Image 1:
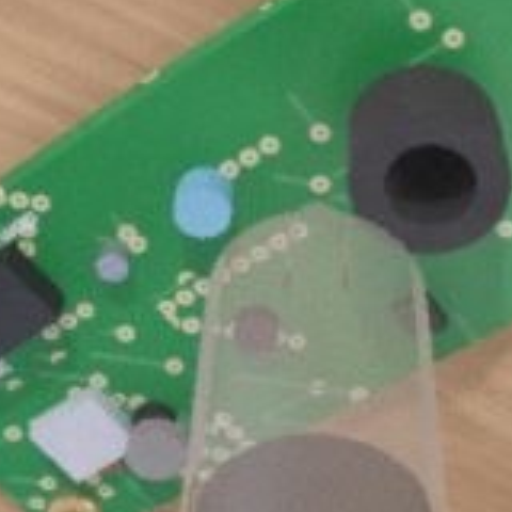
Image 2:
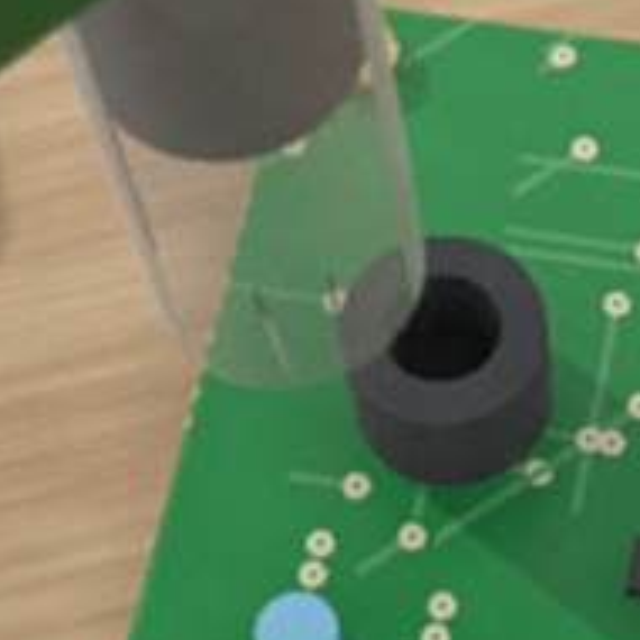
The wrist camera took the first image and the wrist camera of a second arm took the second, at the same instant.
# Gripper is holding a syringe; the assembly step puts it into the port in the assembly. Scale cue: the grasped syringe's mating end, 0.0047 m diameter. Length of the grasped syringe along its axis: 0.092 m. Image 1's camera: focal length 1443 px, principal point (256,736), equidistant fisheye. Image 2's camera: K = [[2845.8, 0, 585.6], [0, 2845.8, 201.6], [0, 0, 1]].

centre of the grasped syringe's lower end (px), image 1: (317,222)
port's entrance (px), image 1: (430,185)
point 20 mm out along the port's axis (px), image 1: (446,316)
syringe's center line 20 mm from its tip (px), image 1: (315,369)
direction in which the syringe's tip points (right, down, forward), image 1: [0.04, -0.77, 0.64]
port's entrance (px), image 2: (442,327)
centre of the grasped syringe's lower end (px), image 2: (313,358)
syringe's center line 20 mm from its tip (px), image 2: (269,198)
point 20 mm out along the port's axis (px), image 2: (415,173)
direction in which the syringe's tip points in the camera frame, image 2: [0.03, 0.49, 0.87]
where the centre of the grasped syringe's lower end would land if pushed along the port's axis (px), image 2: (328,414)
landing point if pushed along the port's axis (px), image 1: (317,175)
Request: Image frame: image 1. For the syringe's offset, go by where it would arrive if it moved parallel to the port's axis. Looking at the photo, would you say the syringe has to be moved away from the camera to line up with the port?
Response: Yes
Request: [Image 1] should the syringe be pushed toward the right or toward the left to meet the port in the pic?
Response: toward the right
